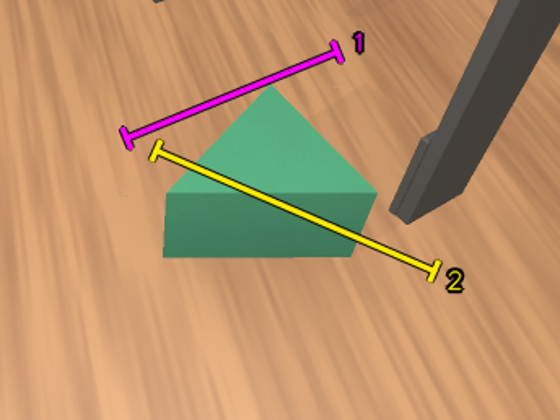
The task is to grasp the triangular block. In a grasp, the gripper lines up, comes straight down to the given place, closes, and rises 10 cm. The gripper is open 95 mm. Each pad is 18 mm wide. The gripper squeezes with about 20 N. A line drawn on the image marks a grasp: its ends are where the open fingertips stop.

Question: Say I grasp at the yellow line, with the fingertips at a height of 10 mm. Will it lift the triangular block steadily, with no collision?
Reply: Yes
